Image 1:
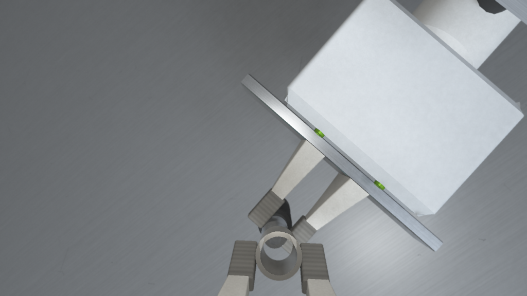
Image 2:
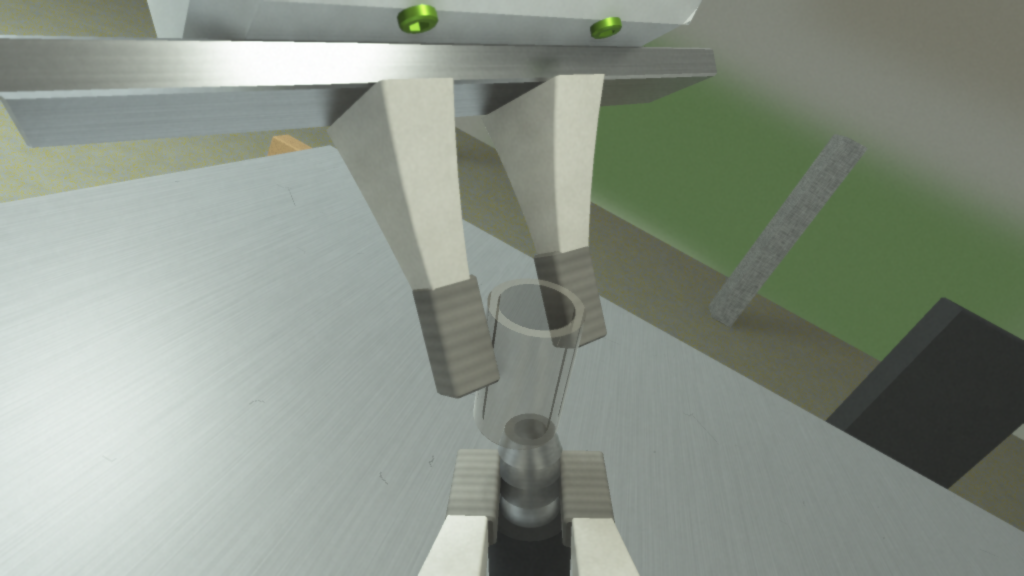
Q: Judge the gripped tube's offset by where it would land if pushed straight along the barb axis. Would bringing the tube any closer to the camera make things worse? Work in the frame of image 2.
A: No
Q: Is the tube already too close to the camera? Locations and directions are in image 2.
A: No
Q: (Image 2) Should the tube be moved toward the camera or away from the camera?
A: toward the camera
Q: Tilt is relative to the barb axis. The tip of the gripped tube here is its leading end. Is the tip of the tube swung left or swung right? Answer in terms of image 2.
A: It's swung left.
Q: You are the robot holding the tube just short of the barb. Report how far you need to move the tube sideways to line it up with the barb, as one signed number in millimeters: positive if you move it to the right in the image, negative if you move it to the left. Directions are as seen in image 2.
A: +2.7 mm
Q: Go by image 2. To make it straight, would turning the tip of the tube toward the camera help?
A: Yes
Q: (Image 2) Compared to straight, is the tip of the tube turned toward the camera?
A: No
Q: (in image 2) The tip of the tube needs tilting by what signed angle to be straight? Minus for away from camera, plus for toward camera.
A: +10°
